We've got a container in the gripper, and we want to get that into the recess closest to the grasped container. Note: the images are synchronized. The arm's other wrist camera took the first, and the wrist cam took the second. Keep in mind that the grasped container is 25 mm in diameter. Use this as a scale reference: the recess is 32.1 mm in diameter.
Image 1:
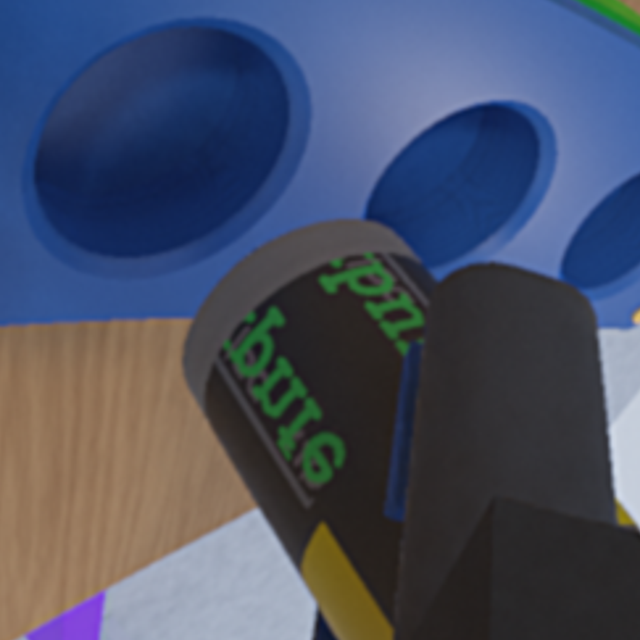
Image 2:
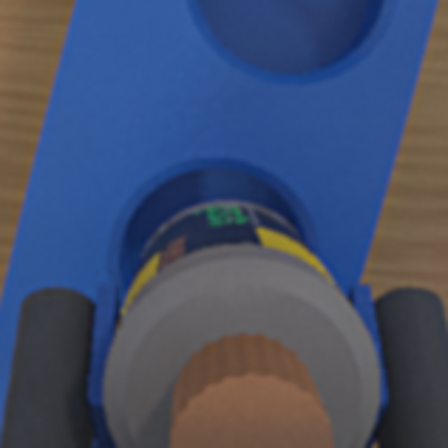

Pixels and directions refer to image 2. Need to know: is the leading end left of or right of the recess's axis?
Right
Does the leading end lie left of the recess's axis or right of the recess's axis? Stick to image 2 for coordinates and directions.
Right
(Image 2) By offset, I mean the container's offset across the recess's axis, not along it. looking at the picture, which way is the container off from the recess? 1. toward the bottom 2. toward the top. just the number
2
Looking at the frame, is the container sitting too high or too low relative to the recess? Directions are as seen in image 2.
Too high
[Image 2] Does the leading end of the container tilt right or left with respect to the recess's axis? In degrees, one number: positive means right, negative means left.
+0.1
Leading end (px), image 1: (292, 311)
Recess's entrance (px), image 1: (172, 157)
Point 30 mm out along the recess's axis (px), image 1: (288, 318)
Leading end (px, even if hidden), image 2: (226, 289)
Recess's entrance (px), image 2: (214, 264)
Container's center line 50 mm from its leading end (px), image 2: (245, 411)
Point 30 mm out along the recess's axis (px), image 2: (219, 303)
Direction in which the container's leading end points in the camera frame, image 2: [-0.01, -0.12, 0.99]
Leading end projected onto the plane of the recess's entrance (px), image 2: (220, 254)
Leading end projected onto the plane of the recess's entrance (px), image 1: (184, 162)
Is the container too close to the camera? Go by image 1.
No.
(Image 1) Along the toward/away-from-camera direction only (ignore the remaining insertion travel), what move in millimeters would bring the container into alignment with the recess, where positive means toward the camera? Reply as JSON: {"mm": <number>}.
{"mm": 2}
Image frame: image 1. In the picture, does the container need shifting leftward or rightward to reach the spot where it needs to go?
It needs shifting leftward.
